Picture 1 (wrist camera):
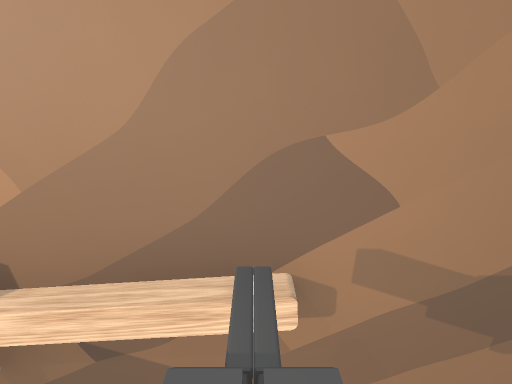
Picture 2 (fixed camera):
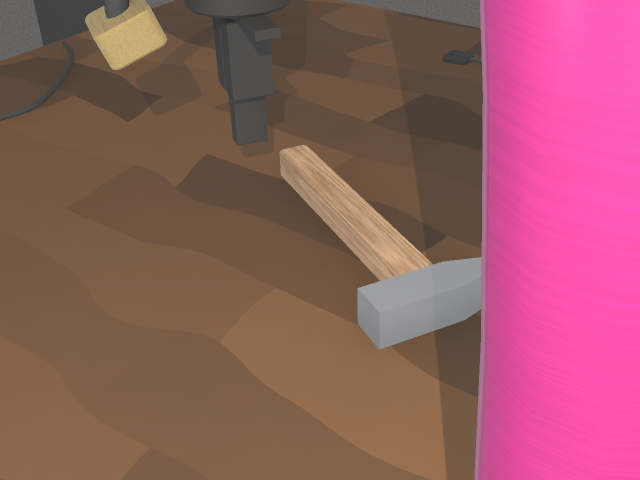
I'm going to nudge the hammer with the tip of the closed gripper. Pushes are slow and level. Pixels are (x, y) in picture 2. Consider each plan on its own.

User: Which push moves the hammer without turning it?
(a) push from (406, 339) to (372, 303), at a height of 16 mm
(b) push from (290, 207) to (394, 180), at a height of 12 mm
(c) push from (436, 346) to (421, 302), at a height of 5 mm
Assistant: (c)
